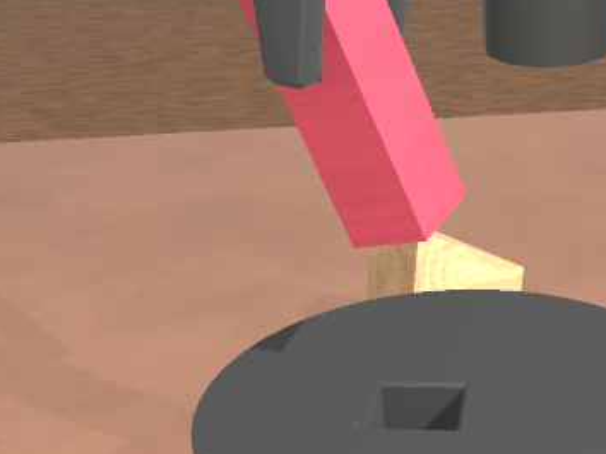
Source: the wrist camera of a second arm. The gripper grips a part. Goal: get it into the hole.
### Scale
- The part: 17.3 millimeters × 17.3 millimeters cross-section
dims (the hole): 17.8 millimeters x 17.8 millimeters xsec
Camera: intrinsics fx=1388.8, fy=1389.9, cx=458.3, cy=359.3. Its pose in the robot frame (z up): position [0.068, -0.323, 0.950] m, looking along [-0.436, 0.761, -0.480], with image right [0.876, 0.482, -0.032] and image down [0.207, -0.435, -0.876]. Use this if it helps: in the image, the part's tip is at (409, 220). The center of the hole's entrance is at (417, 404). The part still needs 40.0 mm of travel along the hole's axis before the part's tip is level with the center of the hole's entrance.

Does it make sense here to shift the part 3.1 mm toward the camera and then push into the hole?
No. Tilt the part's rear end 19.0° right, pivoting on its tip. Twist it 22.3° counterclockwise, as seen from its rear end. Then make that move, and push it straight in.
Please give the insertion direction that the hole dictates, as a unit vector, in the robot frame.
[0.00, 0.00, -1.00]
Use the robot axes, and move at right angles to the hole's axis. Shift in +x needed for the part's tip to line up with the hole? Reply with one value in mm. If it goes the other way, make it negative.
1.3
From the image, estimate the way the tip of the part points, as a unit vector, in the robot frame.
[0.26, 0.19, -0.94]
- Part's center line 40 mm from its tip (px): (328, 34)
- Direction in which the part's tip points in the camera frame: [0.35, 0.80, 0.49]
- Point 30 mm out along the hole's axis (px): (410, 274)
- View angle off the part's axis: 66.9°
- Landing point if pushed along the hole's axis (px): (419, 397)
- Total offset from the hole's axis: 3.1 mm
